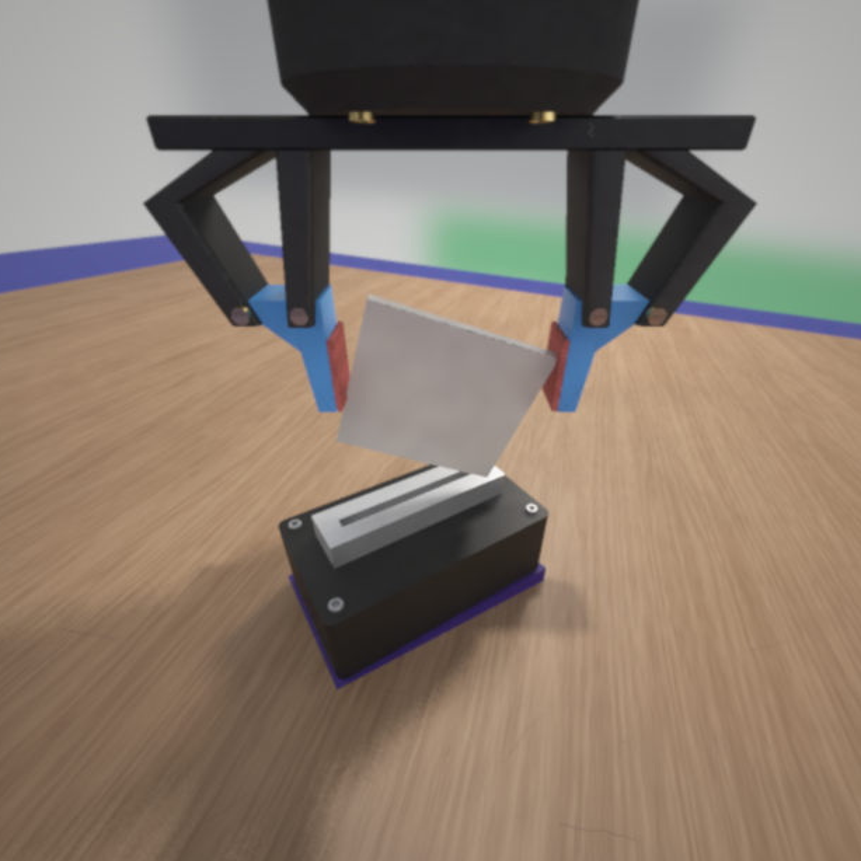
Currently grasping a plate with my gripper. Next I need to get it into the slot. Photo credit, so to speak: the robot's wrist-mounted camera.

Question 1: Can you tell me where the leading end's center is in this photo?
[414, 457]

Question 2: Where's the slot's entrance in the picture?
[413, 493]

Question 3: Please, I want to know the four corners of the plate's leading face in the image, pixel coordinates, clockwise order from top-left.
[337, 435], [486, 472], [487, 478], [336, 441]

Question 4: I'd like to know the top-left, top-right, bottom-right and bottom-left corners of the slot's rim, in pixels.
[338, 520], [473, 465], [479, 470], [342, 527]

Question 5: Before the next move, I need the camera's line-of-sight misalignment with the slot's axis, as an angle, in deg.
49.2°

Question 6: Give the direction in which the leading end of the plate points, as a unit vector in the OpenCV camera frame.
[-0.31, 0.68, 0.67]

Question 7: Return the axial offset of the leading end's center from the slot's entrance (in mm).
12.0 mm

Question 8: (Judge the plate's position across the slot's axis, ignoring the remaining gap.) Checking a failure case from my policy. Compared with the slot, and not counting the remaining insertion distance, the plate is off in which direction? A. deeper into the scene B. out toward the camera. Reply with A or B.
A

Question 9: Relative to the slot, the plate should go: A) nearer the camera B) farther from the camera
A

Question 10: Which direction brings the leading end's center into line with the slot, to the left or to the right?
Left

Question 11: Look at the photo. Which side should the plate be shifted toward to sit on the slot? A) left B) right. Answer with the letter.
A

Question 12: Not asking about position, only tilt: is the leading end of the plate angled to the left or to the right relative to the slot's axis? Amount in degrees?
Left, 17.2°

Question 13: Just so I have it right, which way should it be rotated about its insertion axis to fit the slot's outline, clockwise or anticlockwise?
Anticlockwise

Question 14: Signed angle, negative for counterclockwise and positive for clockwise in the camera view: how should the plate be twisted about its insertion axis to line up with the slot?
-32.4°

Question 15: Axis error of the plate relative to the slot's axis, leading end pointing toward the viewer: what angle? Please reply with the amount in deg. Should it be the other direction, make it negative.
-10.5
